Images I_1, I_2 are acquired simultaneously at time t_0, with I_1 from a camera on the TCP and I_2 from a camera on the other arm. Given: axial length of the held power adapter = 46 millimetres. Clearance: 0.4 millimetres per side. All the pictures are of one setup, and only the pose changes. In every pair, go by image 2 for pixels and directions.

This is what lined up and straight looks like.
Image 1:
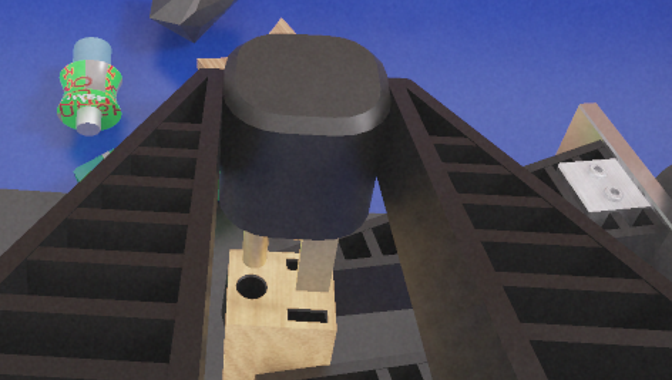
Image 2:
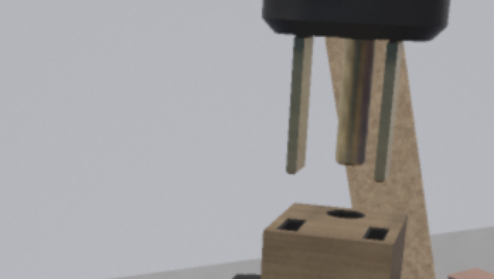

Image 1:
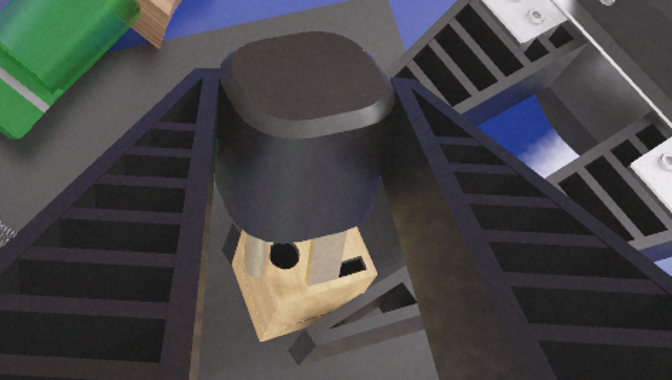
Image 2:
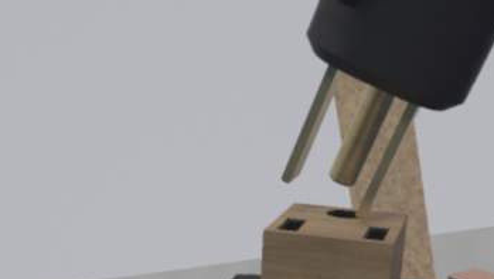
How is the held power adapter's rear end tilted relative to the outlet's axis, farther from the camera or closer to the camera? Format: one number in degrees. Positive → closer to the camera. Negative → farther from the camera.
7
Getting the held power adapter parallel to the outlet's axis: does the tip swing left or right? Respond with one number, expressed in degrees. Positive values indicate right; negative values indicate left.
19
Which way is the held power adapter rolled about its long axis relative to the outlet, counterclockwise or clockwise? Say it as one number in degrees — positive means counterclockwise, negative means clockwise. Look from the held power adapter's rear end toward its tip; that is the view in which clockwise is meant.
-2
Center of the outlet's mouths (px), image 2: (339, 221)
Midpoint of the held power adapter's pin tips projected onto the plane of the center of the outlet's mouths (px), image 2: (331, 210)

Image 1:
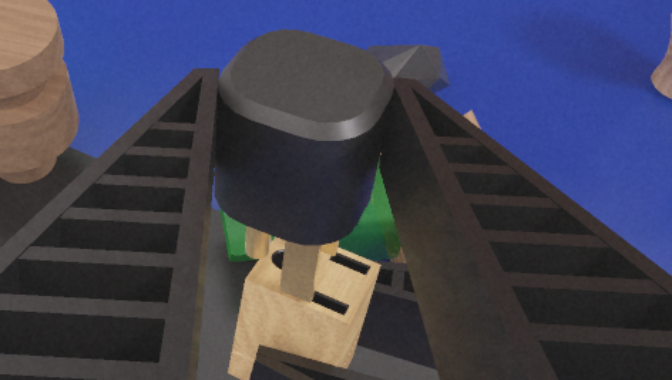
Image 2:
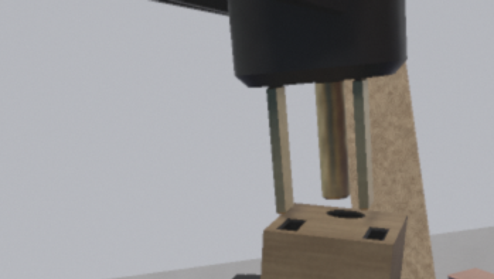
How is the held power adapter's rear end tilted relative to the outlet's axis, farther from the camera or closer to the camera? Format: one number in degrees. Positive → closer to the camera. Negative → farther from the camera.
-3
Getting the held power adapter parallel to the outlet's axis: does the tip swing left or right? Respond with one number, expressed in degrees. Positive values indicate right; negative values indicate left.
-8
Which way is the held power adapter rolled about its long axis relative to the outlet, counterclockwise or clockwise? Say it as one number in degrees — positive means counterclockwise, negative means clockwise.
1
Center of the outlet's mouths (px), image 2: (339, 221)
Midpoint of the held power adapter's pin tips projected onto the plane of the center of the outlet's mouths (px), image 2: (330, 212)

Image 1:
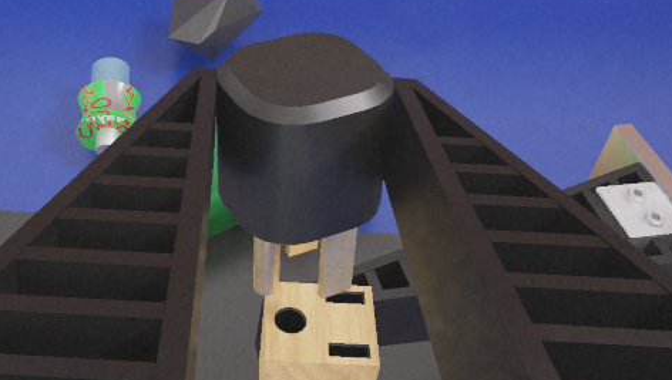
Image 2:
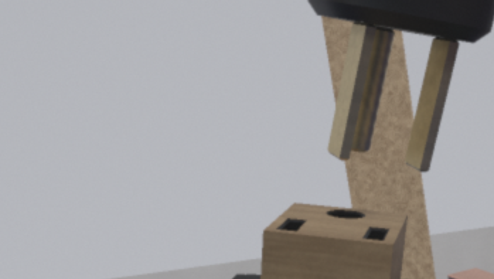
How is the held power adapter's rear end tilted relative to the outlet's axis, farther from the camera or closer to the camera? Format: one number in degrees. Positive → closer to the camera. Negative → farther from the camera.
-1
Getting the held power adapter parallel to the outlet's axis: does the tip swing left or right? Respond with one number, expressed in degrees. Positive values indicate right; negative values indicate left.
7
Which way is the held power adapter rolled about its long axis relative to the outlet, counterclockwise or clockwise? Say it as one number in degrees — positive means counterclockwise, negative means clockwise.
27
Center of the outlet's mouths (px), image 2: (339, 221)
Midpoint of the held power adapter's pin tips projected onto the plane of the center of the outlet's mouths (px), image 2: (360, 215)

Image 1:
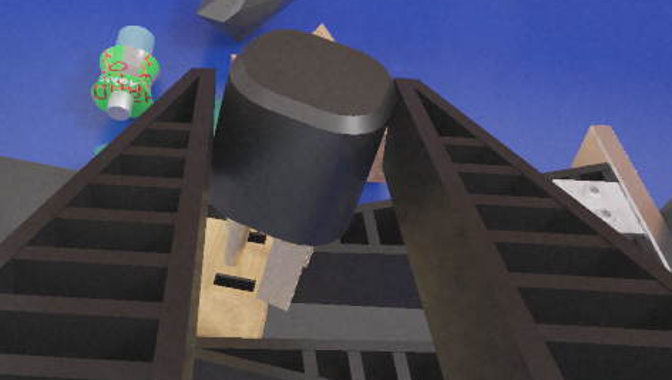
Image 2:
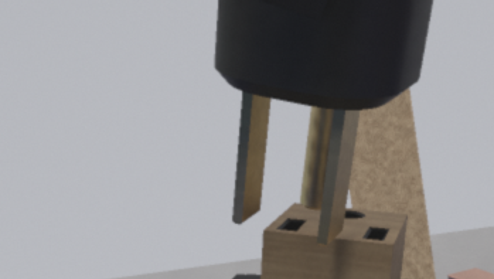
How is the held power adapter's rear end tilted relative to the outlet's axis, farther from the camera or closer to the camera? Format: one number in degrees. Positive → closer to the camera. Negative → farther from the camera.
8
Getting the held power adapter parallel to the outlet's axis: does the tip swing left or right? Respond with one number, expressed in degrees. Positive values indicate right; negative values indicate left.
3
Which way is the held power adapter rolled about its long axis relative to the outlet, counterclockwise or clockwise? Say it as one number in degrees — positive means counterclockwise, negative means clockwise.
-9
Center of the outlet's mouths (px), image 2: (339, 221)
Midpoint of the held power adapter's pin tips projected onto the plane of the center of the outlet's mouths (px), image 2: (299, 231)
